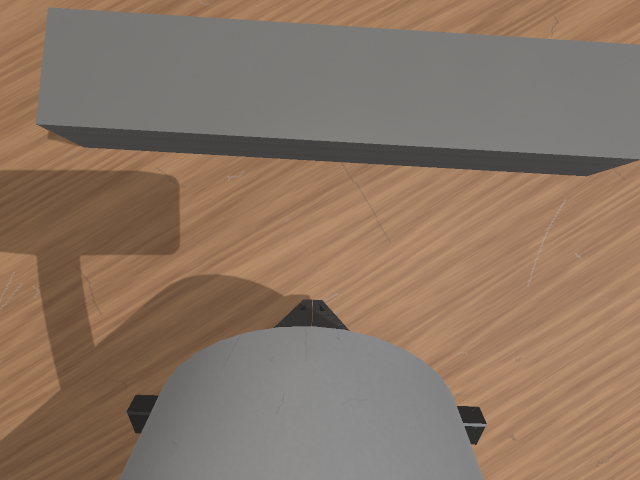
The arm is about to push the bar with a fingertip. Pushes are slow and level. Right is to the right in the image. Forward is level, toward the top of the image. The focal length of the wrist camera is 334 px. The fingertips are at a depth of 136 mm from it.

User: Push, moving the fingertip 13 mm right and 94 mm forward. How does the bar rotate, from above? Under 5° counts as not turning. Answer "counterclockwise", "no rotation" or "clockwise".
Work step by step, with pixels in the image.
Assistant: The push goes from (312, 311) to (344, 88).
In the image, it goes mostly up.
The center of mass is at (342, 99). Projected to the push's height, it's at (341, 107).
The push's line passes through the center of mass.
Pushing up, through the center of mass, slides it with almost no turn.
Answer: no rotation

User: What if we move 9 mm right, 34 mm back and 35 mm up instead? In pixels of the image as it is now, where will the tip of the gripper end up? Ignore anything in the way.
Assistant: (342, 447)
